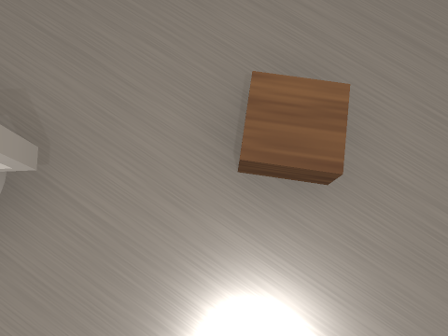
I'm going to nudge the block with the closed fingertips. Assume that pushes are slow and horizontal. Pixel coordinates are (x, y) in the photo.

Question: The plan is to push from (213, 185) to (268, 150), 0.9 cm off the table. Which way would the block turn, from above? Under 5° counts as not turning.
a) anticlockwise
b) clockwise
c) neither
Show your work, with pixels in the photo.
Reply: In the photo, it goes mostly right.
The center of mass is at (291, 130).
The push's line passes through the center of mass.
Pushing right, through the center of mass, slides it with almost no turn.
Answer: c
